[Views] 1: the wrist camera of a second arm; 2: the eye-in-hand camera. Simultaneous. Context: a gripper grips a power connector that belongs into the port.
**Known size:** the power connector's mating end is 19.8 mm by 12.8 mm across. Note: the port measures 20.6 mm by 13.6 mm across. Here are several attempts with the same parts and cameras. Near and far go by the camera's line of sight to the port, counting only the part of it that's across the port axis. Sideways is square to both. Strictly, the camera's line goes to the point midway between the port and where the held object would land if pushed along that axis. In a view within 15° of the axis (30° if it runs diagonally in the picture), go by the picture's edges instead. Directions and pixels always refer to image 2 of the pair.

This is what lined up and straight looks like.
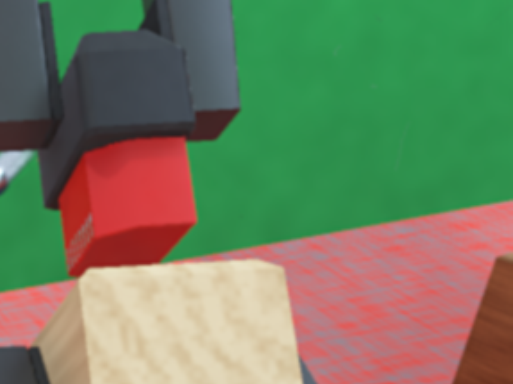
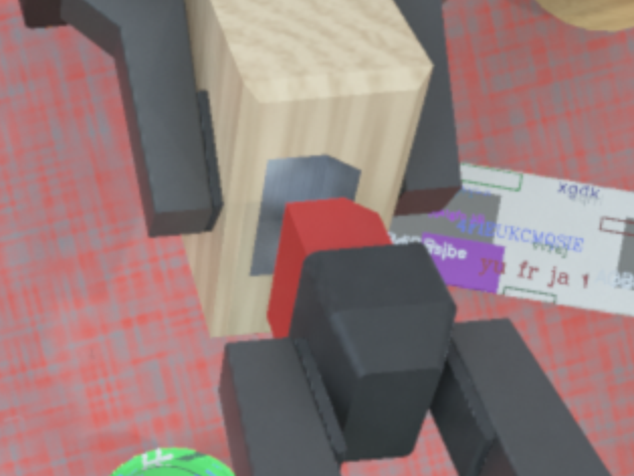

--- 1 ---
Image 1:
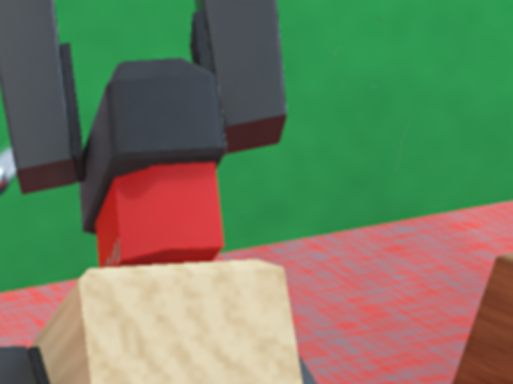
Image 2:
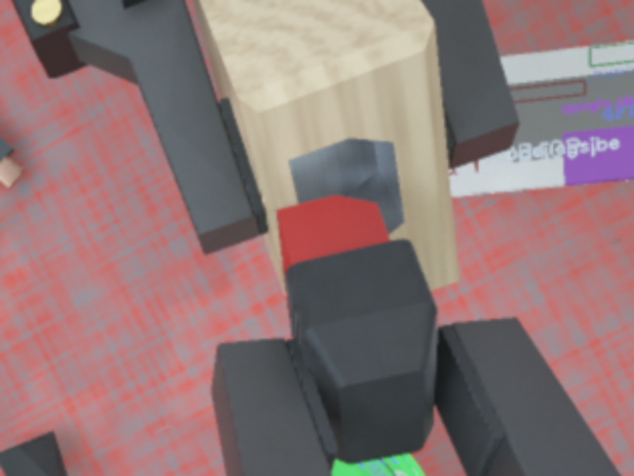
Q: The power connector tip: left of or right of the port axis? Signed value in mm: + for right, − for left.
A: -5.1

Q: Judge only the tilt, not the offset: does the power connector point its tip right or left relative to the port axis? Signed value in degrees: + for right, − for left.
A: 3

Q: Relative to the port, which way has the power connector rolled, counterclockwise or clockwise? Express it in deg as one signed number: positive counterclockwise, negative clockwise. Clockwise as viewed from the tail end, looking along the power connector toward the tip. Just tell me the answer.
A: -5

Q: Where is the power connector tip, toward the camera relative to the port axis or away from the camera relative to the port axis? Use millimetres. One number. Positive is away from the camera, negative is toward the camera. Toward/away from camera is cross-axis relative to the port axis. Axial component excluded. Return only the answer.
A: 1.4

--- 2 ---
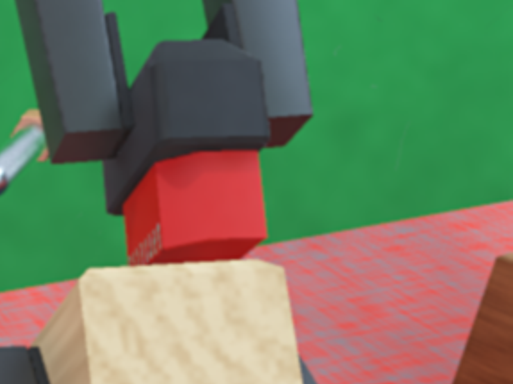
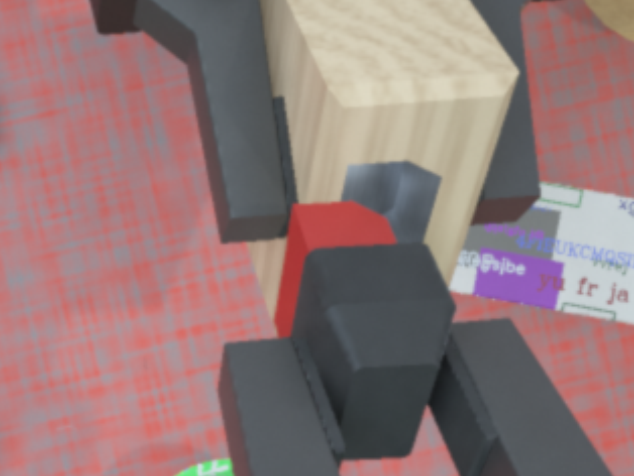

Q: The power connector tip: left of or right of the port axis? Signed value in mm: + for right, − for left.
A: -8.4

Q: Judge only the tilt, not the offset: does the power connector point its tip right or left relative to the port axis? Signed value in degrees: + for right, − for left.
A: 1

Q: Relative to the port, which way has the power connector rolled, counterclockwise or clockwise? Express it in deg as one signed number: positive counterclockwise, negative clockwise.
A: 0
